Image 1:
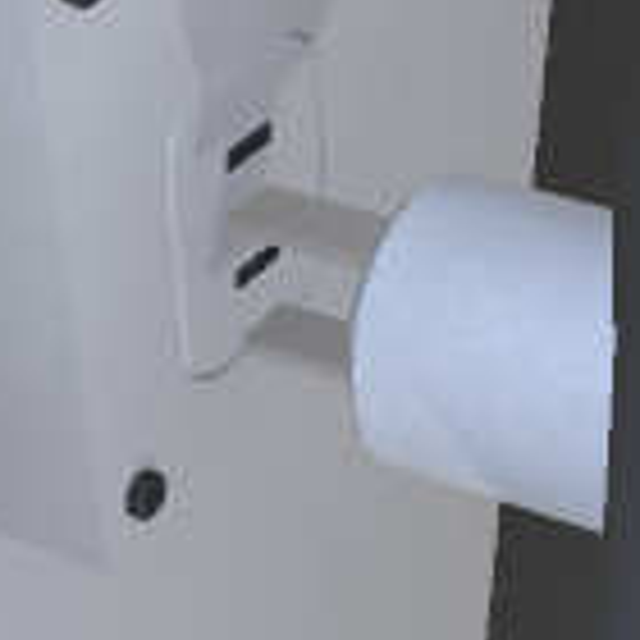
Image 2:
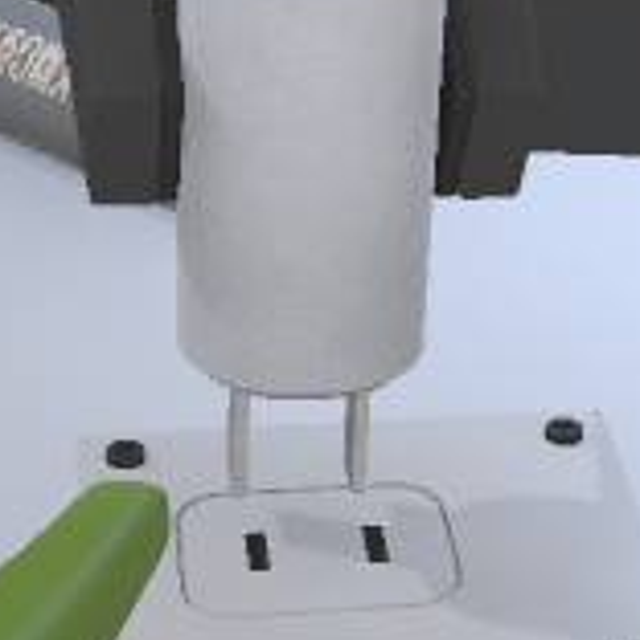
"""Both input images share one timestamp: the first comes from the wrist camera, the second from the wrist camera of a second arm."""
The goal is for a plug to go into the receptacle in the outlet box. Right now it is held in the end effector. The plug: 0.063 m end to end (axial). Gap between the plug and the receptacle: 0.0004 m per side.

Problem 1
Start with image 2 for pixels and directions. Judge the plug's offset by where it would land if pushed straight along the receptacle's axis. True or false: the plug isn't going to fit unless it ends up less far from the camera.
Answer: True
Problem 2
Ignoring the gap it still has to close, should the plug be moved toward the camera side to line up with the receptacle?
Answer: Yes
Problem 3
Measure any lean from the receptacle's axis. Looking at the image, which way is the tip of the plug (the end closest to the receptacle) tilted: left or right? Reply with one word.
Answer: left
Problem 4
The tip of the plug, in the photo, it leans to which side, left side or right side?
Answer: left
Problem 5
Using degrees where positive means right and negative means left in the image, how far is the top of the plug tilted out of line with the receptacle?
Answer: 2°
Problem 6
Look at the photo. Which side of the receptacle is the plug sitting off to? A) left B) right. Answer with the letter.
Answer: A
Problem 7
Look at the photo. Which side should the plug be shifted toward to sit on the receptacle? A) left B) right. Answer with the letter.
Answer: B
